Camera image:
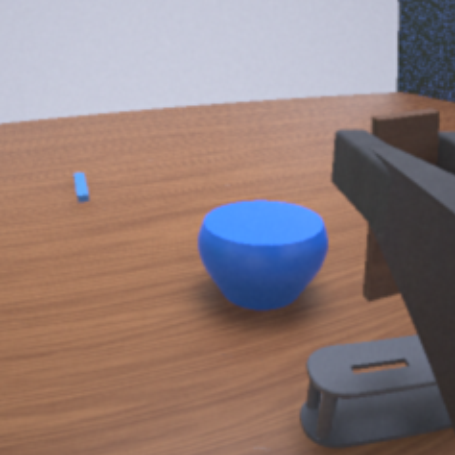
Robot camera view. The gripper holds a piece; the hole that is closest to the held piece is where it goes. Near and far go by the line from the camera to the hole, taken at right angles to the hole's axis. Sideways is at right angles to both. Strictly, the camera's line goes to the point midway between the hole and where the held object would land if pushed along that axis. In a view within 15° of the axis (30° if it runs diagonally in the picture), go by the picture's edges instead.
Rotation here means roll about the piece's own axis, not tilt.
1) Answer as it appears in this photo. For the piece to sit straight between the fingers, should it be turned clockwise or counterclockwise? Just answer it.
clockwise
